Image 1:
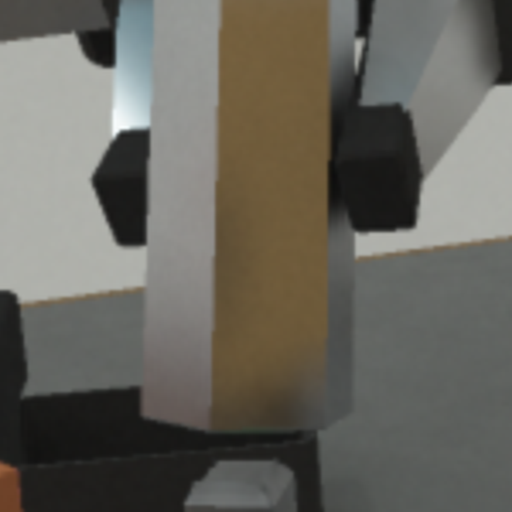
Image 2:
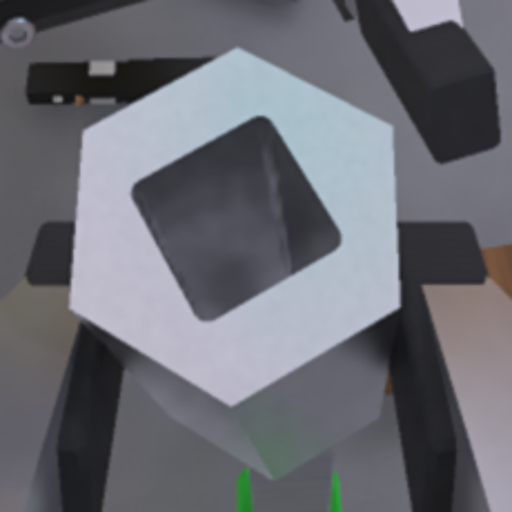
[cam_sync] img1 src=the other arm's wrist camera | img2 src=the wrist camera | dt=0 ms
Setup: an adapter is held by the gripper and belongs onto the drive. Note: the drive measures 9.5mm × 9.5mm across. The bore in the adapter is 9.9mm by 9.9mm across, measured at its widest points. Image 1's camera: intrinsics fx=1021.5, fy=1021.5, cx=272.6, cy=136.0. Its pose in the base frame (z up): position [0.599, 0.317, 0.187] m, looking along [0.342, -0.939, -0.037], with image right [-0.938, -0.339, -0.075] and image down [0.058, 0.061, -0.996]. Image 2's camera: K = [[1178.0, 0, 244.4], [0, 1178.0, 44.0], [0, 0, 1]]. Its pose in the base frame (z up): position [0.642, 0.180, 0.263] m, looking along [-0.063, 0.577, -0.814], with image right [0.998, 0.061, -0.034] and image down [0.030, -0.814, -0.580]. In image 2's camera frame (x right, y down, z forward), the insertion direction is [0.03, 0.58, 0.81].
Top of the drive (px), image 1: (239, 470)
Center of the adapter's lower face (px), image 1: (249, 416)
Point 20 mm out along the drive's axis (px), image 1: (224, 278)
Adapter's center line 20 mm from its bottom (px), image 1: (253, 222)
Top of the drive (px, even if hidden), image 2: (288, 367)
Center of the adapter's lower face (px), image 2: (274, 356)
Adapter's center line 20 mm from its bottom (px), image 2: (261, 309)
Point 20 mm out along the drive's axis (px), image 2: (287, 283)
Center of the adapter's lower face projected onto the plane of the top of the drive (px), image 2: (275, 376)
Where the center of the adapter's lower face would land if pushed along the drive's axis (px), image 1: (253, 468)
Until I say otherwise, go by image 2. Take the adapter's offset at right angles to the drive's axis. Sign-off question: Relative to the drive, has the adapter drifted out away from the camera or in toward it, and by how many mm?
In toward the camera, 0.9 mm
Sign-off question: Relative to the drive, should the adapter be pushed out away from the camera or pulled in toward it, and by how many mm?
Out away from the camera, 0.9 mm
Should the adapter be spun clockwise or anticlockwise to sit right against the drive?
clockwise
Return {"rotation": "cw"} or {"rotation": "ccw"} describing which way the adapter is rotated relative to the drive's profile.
{"rotation": "ccw"}
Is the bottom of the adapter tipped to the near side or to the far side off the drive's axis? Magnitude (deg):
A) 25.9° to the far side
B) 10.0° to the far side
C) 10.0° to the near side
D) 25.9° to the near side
B
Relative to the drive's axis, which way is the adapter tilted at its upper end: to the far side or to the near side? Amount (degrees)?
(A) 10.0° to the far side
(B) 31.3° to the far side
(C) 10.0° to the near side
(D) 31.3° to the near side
C
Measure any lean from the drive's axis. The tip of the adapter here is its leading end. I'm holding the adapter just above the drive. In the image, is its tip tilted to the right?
Yes
